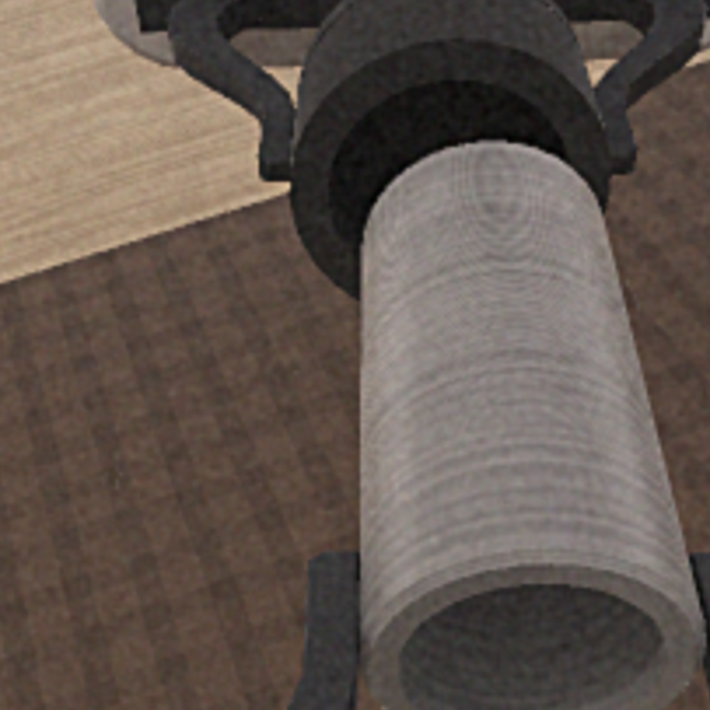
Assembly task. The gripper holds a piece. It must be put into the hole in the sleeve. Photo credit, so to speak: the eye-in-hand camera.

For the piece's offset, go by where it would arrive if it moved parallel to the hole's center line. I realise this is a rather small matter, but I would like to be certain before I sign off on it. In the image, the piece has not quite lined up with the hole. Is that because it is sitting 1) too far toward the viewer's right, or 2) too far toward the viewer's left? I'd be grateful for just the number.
1
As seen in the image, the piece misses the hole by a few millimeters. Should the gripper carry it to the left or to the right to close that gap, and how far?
To the left, 4.6 mm
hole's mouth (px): x=449, y=194
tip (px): x=482, y=251
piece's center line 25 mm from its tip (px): x=494, y=349
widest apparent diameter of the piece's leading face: 243 px
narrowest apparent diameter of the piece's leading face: 200 px
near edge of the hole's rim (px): x=436, y=81
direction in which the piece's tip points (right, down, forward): [0.01, -0.72, 0.69]
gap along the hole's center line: 18.1 mm
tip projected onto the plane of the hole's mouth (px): x=475, y=190
